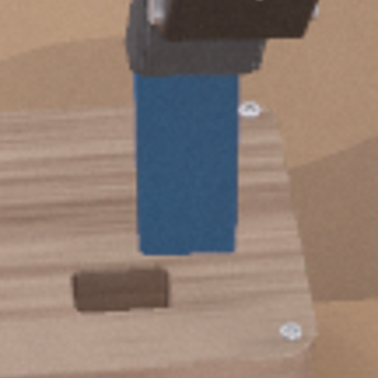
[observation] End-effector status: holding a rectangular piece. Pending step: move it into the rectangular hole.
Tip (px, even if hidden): (187, 238)
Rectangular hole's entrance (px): (122, 289)
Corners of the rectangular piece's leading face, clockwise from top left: (143, 224), (230, 223), (230, 253), (143, 254)
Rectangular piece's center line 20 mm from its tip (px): (186, 164)
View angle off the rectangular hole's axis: 42 deg
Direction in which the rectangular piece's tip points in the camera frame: [0.03, 0.53, 0.85]
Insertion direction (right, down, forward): [-0.01, 0.53, 0.85]
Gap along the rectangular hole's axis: 11.4 mm
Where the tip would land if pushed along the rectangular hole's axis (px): (184, 279)
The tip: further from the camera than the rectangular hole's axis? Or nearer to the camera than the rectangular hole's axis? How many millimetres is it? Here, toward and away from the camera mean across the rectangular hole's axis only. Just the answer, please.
Further, 3.2 mm
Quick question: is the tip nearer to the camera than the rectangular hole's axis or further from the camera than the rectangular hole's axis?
Further
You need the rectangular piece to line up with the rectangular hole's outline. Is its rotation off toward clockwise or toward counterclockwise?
It's off toward clockwise.
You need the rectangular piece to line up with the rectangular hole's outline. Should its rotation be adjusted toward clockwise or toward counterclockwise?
It should be adjusted toward counterclockwise.
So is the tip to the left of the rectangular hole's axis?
No
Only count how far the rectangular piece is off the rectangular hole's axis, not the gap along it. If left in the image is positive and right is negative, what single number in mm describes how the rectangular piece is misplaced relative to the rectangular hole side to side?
-12.1 mm
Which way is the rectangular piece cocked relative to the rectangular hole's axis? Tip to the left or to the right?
Right
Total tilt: 2 deg
